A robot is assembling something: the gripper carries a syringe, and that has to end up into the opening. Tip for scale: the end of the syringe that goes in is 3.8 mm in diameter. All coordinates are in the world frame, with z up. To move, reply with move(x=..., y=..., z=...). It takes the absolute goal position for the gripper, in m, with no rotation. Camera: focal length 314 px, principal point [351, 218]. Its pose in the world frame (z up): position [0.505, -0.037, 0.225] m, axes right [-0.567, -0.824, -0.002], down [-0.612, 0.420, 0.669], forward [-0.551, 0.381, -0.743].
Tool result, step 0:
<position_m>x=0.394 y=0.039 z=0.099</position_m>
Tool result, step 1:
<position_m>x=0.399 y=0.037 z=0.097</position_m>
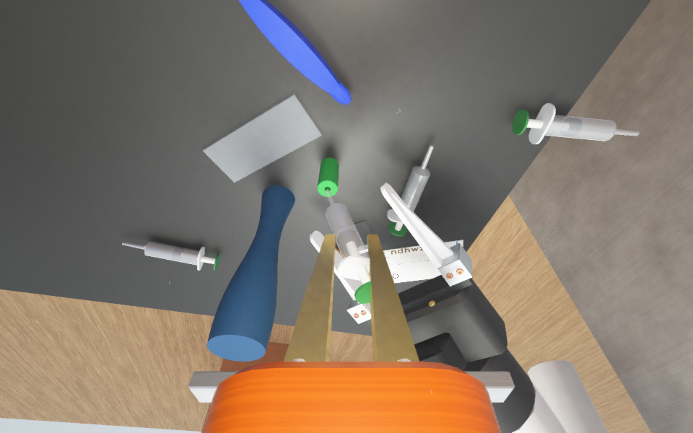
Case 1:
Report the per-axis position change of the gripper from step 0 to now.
x=0.005 y=-0.002 z=-0.002

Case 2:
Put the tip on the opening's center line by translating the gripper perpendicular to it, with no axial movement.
move(x=0.395, y=0.040, z=0.097)
